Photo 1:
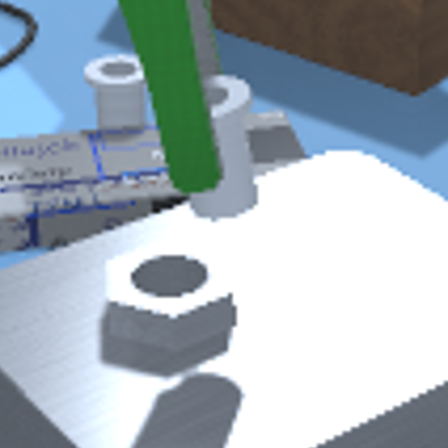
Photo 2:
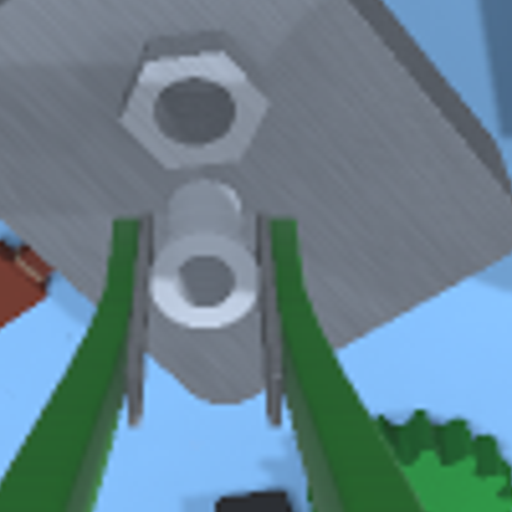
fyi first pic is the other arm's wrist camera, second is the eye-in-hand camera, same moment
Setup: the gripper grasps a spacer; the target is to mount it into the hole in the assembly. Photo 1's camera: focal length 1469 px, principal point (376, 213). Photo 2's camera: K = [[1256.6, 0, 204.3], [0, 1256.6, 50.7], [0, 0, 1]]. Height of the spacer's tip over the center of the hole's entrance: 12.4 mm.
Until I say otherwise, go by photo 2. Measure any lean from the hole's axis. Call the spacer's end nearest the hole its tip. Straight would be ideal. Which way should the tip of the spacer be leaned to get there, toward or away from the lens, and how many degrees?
Toward the lens, 9°

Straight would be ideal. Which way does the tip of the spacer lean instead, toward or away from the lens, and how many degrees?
Away from the lens, 9°

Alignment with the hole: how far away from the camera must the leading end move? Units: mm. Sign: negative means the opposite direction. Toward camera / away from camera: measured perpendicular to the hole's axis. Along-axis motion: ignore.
-8.6

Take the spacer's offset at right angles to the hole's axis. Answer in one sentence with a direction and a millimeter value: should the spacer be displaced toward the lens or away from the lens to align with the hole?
It should be displaced 8.6 mm toward the lens.

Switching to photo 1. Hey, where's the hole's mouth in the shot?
(170, 275)

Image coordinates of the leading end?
(225, 202)

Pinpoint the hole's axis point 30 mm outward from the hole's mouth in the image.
(161, 100)

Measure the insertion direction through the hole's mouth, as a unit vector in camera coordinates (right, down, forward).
[-0.03, 0.86, 0.51]

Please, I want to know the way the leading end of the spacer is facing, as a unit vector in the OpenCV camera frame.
[0.13, 0.84, 0.52]

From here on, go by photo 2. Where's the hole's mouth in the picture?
(194, 112)

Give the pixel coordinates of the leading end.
(204, 212)

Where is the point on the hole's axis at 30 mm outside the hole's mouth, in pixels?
(194, 247)

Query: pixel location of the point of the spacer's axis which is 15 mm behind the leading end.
(204, 270)

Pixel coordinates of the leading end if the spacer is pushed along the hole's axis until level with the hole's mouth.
(204, 160)

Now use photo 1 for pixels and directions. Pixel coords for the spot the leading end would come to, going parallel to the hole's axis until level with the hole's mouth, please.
(227, 271)
